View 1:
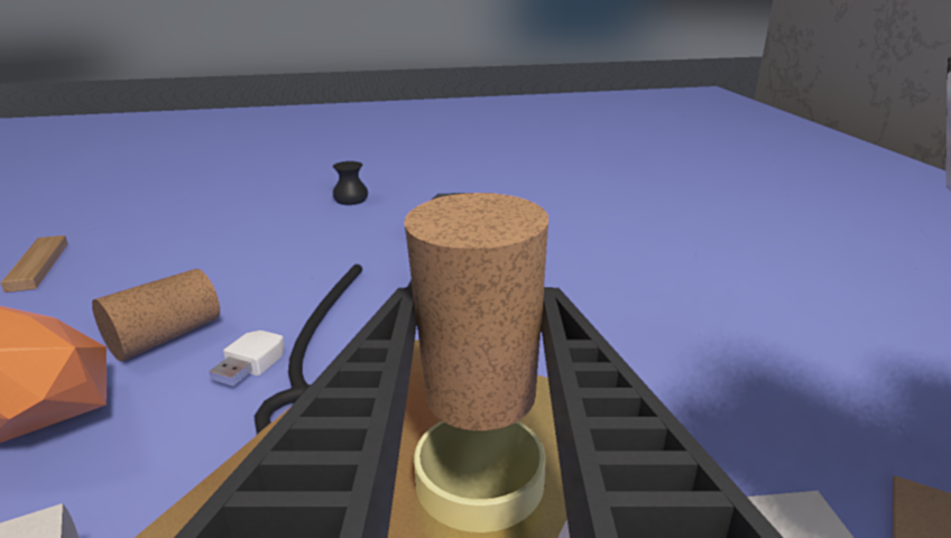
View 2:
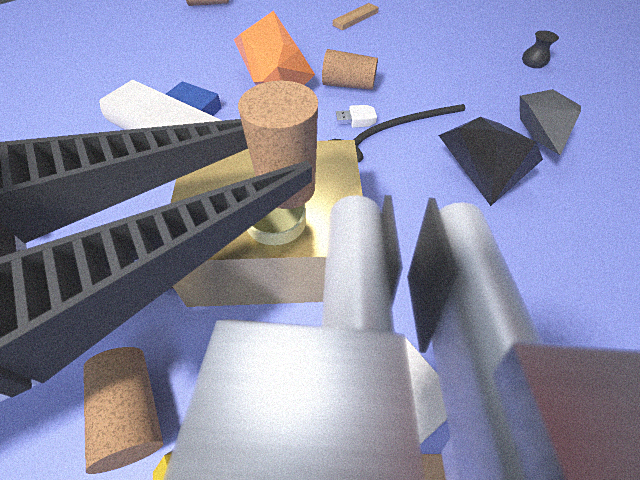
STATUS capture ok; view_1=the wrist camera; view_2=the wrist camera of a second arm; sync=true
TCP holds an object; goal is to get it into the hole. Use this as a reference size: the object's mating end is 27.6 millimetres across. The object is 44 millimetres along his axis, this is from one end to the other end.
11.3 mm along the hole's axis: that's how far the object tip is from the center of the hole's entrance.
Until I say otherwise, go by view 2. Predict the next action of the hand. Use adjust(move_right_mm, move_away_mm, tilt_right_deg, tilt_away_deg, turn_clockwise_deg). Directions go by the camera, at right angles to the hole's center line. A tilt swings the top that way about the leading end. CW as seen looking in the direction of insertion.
adjust(-7.3, -2.5, 1, -1, 0)
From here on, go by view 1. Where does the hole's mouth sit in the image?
(479, 453)
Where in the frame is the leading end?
(481, 393)
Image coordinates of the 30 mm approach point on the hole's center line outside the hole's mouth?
(480, 344)
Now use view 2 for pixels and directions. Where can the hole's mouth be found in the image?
(274, 209)
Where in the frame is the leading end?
(287, 188)
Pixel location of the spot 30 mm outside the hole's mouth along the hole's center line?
(267, 163)
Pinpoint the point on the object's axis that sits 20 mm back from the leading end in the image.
(283, 154)
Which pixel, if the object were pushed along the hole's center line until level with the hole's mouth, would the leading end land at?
(288, 203)
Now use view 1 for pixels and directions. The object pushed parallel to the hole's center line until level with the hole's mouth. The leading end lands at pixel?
(480, 430)
